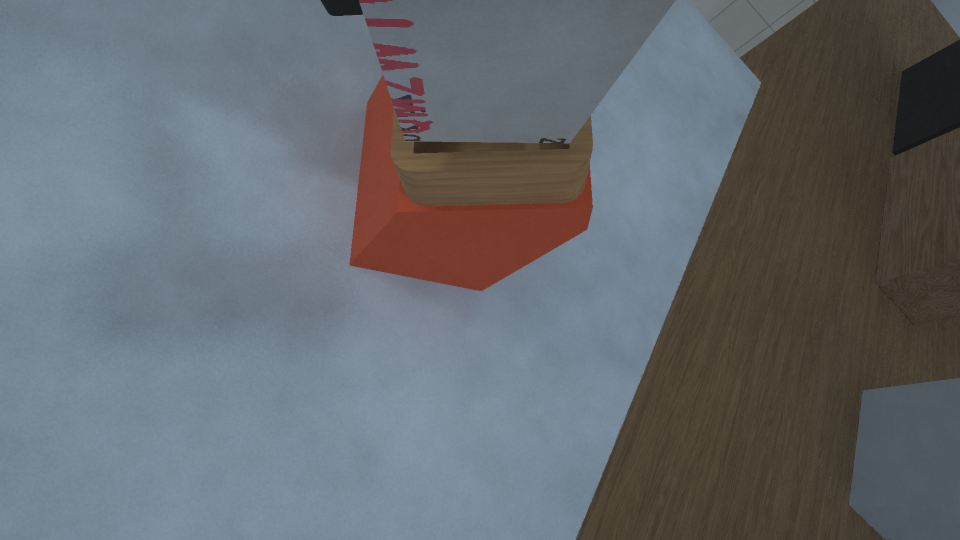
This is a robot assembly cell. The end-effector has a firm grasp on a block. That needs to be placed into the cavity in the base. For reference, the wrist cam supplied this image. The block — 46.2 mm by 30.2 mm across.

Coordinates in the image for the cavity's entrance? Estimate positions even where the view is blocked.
x=490, y=108
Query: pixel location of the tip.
x=487, y=89
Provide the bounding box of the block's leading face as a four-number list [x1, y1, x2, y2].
[407, 37, 567, 142]
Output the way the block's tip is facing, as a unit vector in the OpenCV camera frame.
[-0.04, 0.05, 1.00]
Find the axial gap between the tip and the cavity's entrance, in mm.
14.9 mm
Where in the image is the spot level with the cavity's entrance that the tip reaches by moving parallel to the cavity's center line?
x=490, y=122
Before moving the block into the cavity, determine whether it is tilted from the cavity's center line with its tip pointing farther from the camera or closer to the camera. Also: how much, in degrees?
Farther, 19°
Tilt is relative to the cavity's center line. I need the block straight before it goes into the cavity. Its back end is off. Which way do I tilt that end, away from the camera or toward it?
Away from the camera.
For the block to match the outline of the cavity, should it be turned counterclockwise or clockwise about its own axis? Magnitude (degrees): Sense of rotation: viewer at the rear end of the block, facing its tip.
0°
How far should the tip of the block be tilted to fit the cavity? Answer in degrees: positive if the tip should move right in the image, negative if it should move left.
+5°
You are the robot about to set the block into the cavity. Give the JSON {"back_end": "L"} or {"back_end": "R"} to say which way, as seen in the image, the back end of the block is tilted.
{"back_end": "R"}
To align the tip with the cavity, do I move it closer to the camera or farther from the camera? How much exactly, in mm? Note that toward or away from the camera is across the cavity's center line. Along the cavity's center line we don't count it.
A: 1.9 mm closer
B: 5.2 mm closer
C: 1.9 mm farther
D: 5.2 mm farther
D
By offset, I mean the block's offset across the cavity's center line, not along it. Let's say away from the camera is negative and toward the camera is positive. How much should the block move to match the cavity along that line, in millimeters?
-5.2 mm
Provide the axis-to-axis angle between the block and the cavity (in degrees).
20°
